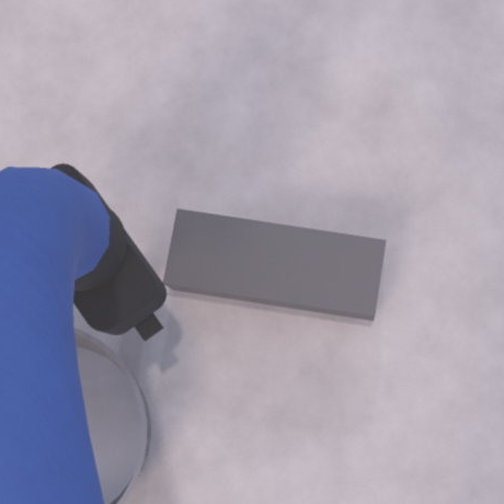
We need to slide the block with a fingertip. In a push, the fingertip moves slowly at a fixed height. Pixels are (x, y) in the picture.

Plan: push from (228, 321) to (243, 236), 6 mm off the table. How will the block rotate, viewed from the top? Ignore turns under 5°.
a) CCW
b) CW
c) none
b
